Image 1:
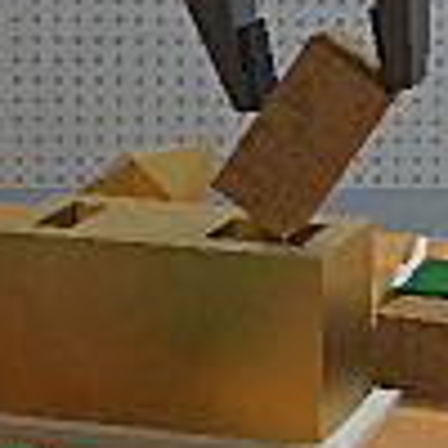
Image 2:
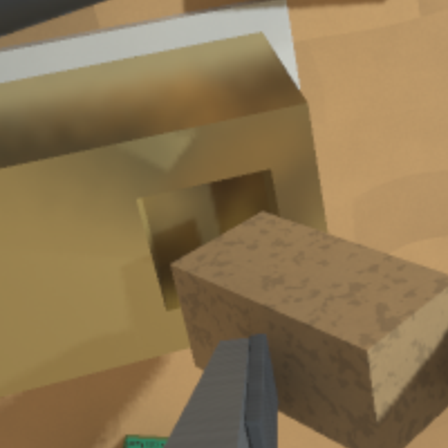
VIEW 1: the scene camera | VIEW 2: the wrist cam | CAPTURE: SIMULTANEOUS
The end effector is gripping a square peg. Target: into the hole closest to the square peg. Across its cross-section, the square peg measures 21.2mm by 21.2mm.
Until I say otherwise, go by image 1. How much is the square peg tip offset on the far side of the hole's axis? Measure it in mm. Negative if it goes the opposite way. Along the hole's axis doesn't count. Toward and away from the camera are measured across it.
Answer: -5.3
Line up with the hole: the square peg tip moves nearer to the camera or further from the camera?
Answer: further
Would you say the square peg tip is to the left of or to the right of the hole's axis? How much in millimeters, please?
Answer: 1.6 mm left
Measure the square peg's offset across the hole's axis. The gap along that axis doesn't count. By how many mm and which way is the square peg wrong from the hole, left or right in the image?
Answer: 1.6 mm left
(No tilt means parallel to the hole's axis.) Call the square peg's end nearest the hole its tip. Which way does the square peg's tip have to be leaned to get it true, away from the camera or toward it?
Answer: Toward
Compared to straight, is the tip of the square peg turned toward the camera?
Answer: No
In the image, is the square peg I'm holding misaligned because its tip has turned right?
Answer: No
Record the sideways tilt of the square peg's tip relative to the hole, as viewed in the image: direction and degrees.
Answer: Left, 32°
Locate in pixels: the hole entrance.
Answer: (266, 231)
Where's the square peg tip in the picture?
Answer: (259, 204)
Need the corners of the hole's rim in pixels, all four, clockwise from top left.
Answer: (202, 238), (234, 216), (328, 224), (300, 246)
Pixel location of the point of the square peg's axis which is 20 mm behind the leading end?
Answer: (305, 138)
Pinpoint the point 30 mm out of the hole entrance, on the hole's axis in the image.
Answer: (267, 107)
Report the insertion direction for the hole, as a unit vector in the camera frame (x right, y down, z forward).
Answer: [-0.03, 0.96, 0.29]
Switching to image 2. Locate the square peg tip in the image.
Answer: (229, 288)
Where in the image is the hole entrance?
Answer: (217, 241)
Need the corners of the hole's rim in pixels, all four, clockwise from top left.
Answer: (136, 199), (271, 168), (291, 280), (166, 311)
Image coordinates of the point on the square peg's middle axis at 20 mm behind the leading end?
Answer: (308, 322)
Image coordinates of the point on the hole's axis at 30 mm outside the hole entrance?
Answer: (243, 334)
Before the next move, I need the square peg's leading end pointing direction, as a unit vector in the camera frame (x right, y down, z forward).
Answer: [-0.75, -0.22, 0.63]
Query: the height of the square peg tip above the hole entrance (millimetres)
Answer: 7.6
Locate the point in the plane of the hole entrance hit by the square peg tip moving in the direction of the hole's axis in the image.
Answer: (223, 266)
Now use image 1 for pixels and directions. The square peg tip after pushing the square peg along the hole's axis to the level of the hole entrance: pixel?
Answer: (259, 236)
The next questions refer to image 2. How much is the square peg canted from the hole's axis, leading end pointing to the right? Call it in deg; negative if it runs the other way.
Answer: -33
